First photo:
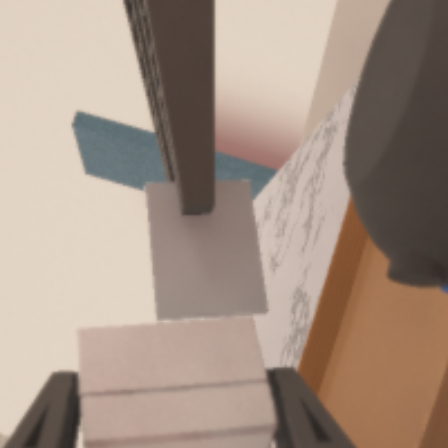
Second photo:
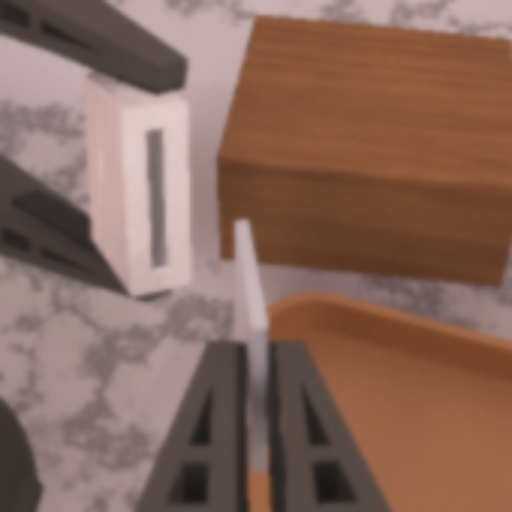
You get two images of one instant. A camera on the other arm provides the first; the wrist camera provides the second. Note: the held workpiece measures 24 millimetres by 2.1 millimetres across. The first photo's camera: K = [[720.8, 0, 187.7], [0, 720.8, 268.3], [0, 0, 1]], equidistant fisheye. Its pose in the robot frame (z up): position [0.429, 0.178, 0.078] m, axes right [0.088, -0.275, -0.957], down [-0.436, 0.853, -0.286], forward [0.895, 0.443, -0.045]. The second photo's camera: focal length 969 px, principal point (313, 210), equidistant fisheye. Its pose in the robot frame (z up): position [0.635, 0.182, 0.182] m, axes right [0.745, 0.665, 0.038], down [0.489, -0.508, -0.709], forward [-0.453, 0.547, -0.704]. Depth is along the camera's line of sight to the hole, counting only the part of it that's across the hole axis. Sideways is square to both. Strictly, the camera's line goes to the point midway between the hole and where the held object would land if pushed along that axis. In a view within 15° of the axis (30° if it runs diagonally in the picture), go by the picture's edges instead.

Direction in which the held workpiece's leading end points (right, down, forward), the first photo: [0.10, 0.93, -0.36]

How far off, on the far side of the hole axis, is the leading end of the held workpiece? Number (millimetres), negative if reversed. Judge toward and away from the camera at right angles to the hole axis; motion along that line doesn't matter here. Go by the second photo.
+15.3
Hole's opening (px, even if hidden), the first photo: (164, 339)
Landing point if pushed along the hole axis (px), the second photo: (212, 256)

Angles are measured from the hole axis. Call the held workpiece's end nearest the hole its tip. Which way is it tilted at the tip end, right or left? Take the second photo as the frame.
right

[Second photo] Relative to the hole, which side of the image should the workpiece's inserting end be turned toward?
Left
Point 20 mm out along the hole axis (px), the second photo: (203, 252)
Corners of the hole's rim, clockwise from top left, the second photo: (147, 131), (163, 129), (168, 267), (152, 270)
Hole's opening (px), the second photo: (157, 202)
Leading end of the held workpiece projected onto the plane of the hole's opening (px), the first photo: (221, 363)
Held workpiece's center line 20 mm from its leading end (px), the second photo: (251, 355)
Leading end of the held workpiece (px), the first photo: (212, 316)
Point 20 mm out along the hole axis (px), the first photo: (153, 261)

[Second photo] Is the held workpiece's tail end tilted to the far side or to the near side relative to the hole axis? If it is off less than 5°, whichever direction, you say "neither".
Near side
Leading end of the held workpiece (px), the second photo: (241, 287)
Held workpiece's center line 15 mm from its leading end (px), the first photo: (205, 251)

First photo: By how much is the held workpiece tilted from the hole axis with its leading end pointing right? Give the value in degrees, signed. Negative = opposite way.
-4
